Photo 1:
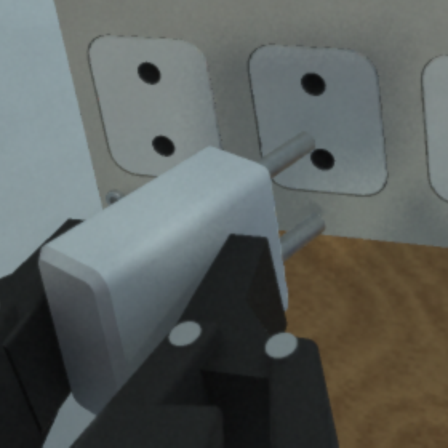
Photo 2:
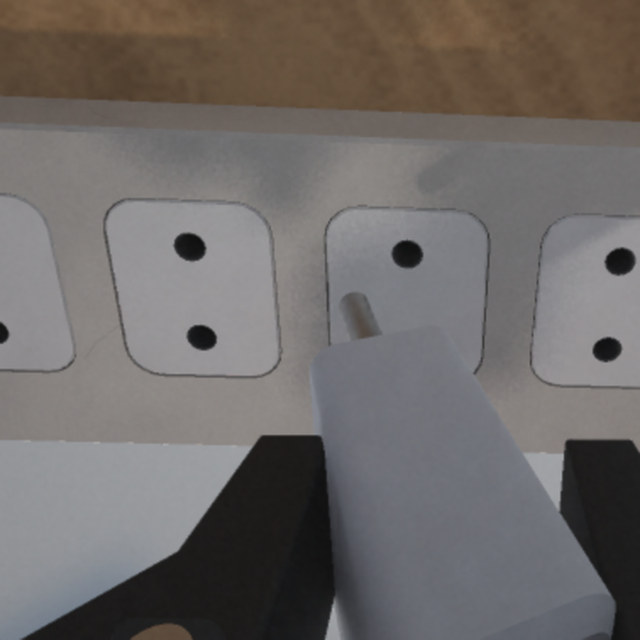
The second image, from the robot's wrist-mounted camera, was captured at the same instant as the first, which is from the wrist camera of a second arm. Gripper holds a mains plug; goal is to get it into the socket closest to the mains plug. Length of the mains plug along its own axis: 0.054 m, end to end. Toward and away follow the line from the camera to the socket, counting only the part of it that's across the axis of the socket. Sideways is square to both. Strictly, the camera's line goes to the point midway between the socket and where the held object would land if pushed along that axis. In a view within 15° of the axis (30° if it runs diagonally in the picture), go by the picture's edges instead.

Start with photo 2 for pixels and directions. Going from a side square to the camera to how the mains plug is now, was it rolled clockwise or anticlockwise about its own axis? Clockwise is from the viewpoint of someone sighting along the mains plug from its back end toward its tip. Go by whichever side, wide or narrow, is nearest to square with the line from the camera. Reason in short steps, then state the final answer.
Across its tip, its midline runs from (341, 359) to (368, 353)
Square to the camera, that would run from (341, 361) to (368, 351)
So it's rolled about 13° clockwise
Answer: clockwise
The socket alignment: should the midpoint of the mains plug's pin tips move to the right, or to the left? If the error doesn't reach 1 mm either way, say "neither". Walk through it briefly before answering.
Tip at (355, 356), socket at (406, 300)
Gap along the axis ≈ 19.8 mm
Pushed straight in, it lands at (373, 292)
Its miss has a component of 34.7 px to the left
Scale that way ≈ 5.38 px/mm
Offset = 34.7 / 5.38 = 6.4 mm
Answer: right
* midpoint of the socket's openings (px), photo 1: (318, 122)
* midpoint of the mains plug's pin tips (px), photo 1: (313, 181)
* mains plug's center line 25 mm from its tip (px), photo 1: (220, 248)
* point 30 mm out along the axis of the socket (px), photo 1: (263, 202)
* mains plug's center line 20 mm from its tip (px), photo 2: (387, 451)
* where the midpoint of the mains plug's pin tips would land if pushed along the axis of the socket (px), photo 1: (345, 130)
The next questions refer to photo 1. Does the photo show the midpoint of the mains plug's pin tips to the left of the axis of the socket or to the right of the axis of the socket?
right
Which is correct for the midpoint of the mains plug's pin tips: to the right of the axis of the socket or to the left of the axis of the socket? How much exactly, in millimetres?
right, 6.0 mm
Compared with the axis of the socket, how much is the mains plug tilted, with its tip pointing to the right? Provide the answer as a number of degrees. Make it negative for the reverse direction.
18
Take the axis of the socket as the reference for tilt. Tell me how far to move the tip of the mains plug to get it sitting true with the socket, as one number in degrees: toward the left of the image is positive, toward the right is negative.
18°
